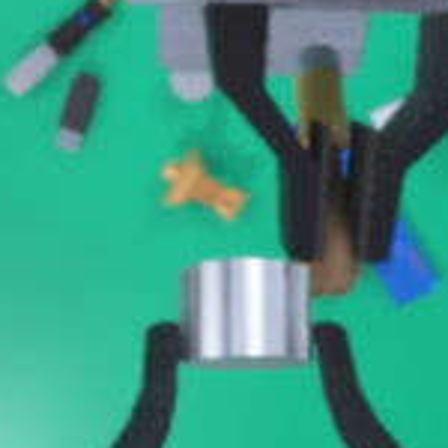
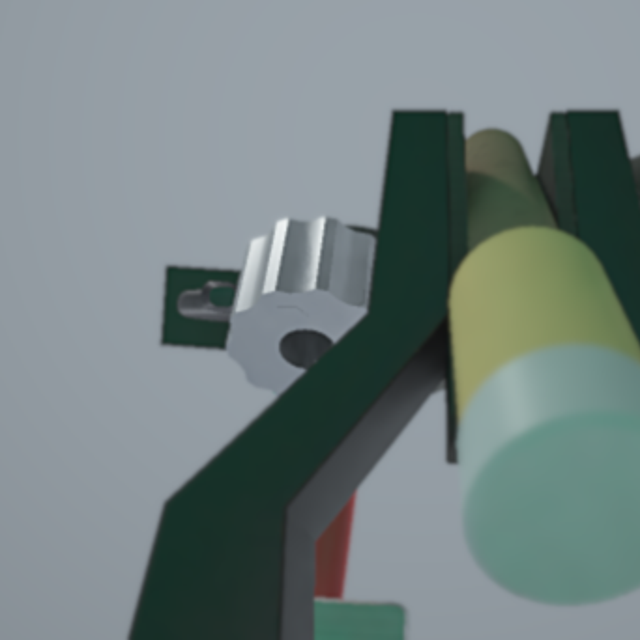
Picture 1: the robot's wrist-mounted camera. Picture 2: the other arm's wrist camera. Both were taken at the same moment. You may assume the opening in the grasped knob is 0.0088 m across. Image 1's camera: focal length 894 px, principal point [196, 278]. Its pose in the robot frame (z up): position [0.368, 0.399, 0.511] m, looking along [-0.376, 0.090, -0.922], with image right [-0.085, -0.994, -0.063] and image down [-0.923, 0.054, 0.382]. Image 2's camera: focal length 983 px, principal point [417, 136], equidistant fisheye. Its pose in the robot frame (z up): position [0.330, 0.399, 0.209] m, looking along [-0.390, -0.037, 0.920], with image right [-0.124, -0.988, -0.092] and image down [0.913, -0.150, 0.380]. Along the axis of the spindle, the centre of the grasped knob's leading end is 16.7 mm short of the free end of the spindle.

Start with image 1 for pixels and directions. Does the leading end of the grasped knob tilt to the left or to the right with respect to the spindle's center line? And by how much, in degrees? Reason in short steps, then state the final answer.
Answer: Leading end at [245, 273]
10 mm back along its center line: [246, 326]
If it were straight, that would be at [247, 320]
The difference has a component of 2.5 px to the left
At about 5.42 px/mm, that's 2.5 / 5.42 = 0.5 mm
Its rear end leans asin(0.5 / 10) = 3° that way, so its leading end points to the right
Answer: 3° right

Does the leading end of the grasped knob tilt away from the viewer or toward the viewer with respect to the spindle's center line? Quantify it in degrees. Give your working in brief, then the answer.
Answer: If it were straight, the grasped knob would be seen about 59° from end-on
It's seen about 77° from end-on
Its rear end leans 77 - 59 = 18° away from the viewer, so its leading end points toward the viewer
Answer: 18° toward

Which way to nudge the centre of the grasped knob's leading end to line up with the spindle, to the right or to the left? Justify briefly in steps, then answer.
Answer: Leading end at [245, 273], spindle at [338, 291]
Gap along the axis ≈ 16.7 mm
Pushed straight on, it lands at [243, 201]
Its miss has a component of 88.1 px to the left
Scale that way ≈ 4.68 px/mm
Offset = 88.1 / 4.68 = 18.8 mm
Answer: right

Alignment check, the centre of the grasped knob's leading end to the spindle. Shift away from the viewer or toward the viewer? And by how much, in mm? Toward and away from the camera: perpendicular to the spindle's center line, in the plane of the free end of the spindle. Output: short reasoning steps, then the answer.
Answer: Image 1: leading end at [245, 273], spindle at [338, 291]
Image 2: leading end at [307, 349], spindle at [490, 157]
Let g be the gap along the axis, d the offset away from image 1's camera, and s the offset to the right in image 1
s ≈ -18.8 mm
In image 1 it looks -5.0 mm out along the axis: 0.87 g + 0.5 d + 0.03 s = -5.0
In image 2 it looks -20.6 mm out along the axis: 0.27 g + 0.86 d - 0.42 s = -20.6
Solving: g = 17.0 mm, d = -38.5 mm
Answer: 38.5 mm away
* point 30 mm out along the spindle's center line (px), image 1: [349, 412]
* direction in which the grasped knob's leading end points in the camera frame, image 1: [0.00, -0.98, 0.21]
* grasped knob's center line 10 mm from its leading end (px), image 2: [313, 305]
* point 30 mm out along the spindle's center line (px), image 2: [476, 106]
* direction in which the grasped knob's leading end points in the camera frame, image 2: [-0.01, 0.54, -0.84]
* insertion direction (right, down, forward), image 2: [0.00, 0.24, -0.97]
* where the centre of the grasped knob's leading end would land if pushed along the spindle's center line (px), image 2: [294, 403]
